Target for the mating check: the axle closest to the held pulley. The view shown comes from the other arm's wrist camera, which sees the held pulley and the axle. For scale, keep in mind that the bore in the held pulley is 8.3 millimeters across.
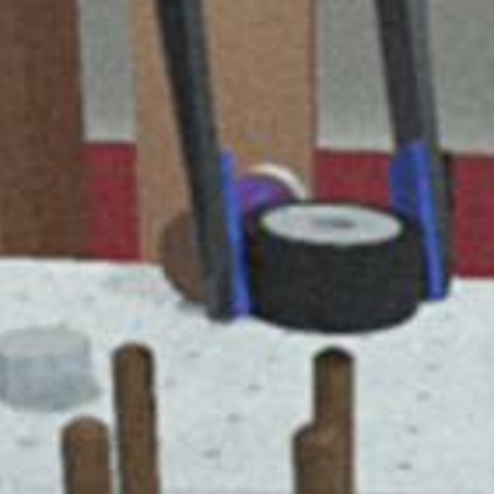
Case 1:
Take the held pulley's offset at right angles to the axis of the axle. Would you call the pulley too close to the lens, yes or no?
No
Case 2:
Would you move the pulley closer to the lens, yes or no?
Yes
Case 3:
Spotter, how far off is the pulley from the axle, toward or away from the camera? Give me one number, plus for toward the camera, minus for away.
-3.2 mm
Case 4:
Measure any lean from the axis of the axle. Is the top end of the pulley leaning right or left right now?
Right
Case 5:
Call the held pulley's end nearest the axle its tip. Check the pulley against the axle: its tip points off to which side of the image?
Left
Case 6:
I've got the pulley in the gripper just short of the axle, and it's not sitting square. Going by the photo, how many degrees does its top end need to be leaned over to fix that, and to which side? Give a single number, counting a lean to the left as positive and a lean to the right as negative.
3°
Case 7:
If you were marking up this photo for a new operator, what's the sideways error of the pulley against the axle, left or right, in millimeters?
Left, 1.1 mm
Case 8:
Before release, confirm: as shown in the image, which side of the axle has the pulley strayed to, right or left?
Left
